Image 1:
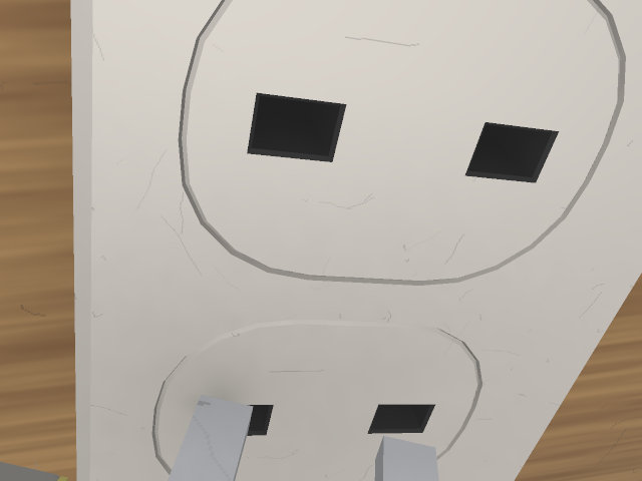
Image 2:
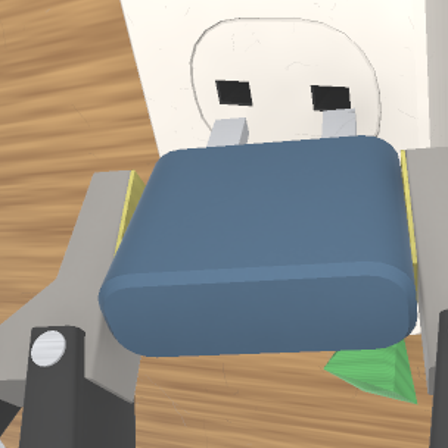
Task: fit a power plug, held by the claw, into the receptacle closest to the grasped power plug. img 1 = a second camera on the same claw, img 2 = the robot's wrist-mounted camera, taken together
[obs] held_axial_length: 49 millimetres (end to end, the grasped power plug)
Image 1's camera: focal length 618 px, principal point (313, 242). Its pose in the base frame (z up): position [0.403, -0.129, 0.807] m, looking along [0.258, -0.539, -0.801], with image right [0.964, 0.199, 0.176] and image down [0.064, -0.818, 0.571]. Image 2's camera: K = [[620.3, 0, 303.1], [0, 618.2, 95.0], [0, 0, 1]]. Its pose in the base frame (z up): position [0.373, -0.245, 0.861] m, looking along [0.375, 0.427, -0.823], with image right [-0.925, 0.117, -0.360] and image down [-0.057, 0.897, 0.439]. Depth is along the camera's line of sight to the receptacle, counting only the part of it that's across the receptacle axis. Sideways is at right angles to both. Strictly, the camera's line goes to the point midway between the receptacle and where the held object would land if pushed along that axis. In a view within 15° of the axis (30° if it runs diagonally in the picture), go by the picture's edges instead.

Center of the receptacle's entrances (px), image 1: (322, 419)
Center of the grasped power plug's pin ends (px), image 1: (315, 430)
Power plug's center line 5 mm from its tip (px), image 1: (311, 462)
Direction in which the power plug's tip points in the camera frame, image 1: [0.10, -0.46, 0.88]
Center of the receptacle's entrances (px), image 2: (280, 96)
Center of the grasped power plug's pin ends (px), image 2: (285, 121)
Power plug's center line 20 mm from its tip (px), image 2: (276, 182)
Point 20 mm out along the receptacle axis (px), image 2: (237, 144)
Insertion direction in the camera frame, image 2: [0.36, -0.44, 0.82]
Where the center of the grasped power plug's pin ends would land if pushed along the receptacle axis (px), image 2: (293, 111)
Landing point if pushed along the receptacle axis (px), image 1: (309, 402)

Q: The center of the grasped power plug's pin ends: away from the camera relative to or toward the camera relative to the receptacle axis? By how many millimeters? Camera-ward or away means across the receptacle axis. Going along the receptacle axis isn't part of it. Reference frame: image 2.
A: Away, 0.8 mm

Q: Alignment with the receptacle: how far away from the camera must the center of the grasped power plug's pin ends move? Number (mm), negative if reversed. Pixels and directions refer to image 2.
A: -0.8

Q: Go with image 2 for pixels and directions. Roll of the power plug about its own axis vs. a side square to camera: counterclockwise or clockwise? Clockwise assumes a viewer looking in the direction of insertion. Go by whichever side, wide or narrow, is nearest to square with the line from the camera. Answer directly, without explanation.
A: Counterclockwise

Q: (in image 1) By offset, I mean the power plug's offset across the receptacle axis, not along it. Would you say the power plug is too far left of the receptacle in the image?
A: Yes

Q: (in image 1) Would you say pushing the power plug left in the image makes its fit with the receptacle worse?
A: Yes

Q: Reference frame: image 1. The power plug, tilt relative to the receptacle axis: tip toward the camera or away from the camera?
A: Away

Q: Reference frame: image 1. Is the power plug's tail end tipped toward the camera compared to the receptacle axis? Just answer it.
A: Yes
